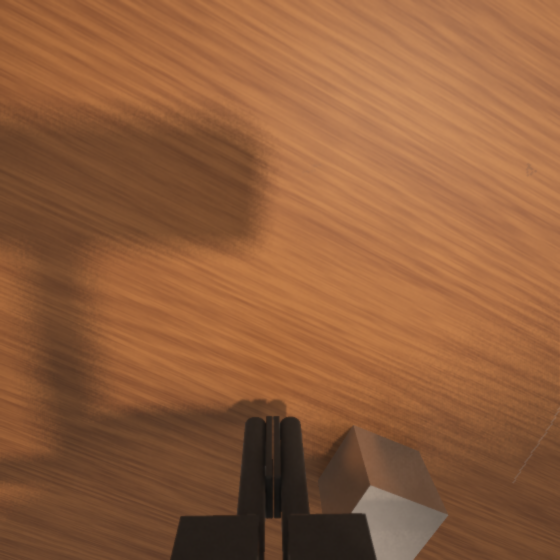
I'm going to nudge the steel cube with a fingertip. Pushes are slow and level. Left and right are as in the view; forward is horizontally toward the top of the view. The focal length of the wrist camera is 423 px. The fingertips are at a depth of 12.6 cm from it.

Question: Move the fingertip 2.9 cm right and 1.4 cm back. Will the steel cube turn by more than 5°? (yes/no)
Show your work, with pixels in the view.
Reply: The push goes from (272, 434) to (367, 470).
In the view, it goes mostly right.
The center of mass is at (376, 495).
The push's line passes above the center of mass.
Pushing right, above the center of mass, turns it clockwise.
Answer: yes

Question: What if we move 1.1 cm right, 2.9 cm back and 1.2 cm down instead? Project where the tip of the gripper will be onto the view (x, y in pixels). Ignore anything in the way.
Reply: (304, 481)
